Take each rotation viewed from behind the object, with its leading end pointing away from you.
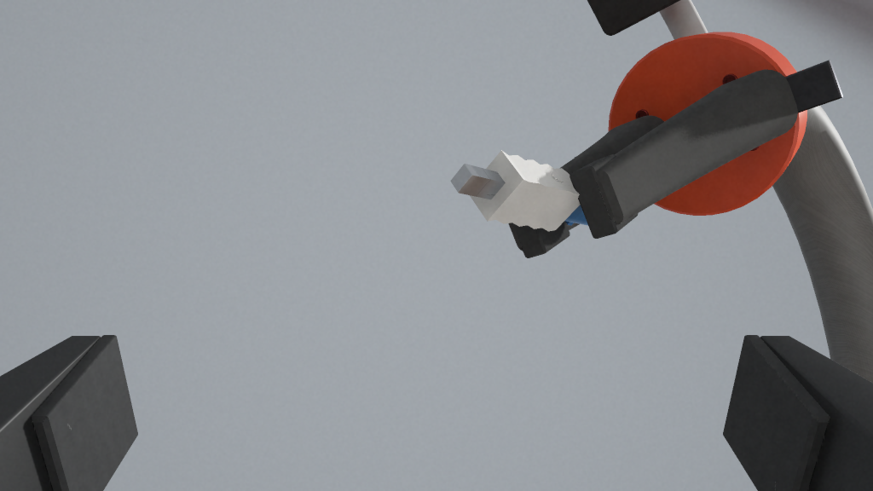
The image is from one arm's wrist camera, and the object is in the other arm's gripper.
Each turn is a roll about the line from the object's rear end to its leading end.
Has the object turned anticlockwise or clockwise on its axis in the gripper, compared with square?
clockwise
